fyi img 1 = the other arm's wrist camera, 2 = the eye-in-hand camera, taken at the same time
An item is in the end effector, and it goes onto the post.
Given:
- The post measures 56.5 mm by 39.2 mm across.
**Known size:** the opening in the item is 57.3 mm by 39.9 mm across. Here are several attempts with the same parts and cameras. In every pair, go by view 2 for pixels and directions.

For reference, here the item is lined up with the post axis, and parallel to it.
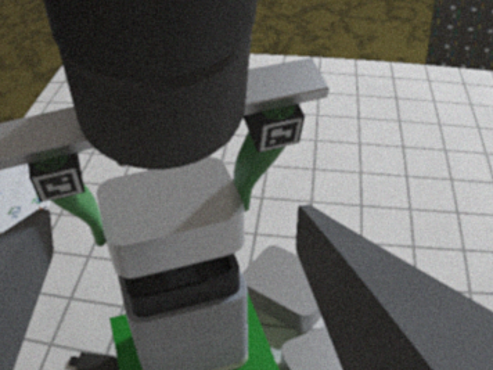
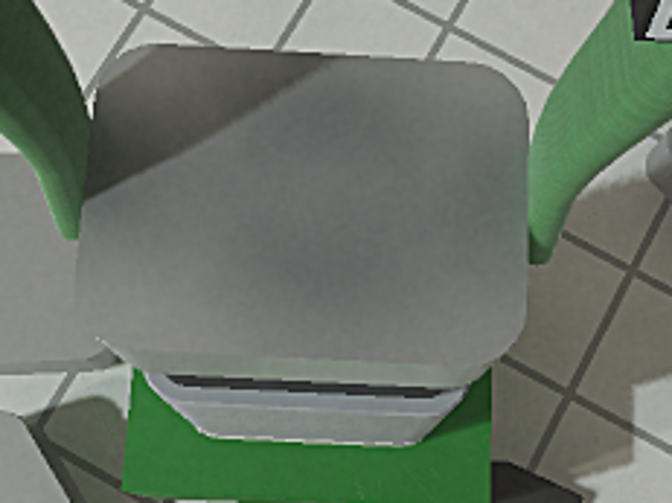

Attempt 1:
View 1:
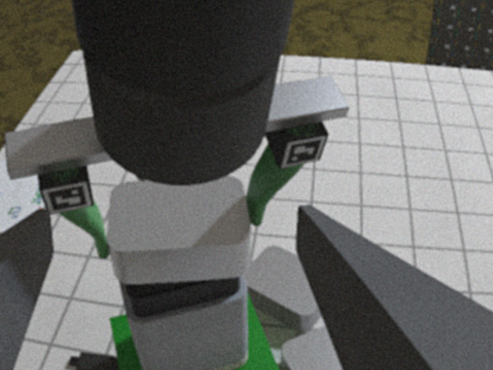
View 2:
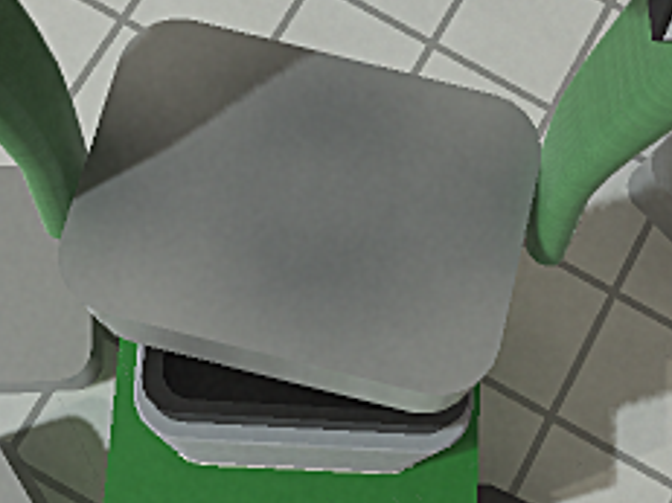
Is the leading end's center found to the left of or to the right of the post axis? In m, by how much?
0.001 m left

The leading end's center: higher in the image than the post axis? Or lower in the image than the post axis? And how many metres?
0.007 m higher

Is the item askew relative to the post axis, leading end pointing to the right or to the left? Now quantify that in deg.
3° right

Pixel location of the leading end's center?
[307, 242]

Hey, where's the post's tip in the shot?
[312, 307]

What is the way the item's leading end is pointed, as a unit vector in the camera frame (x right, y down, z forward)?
[-0.04, 0.22, 0.97]

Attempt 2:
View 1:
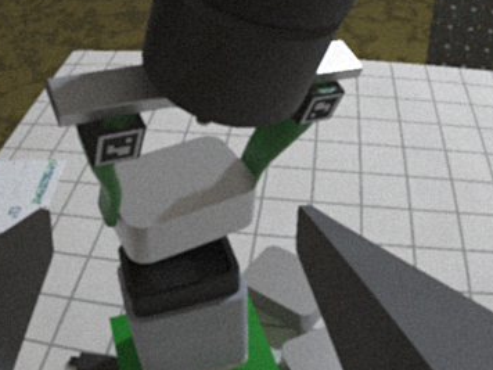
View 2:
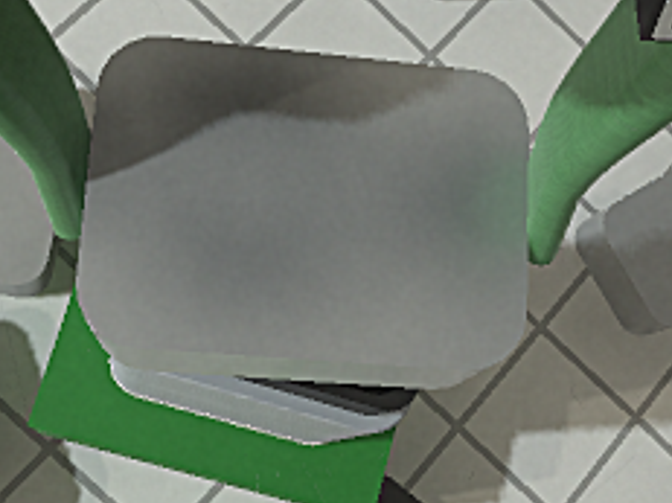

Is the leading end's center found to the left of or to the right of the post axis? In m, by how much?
0.004 m left

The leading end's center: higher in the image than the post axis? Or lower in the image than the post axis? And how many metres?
0.000 m

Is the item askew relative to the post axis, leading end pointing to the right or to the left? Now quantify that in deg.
4° right

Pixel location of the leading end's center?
[299, 241]

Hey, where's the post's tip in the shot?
[296, 277]

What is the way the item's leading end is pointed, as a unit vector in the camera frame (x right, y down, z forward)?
[-0.15, 0.21, 0.97]
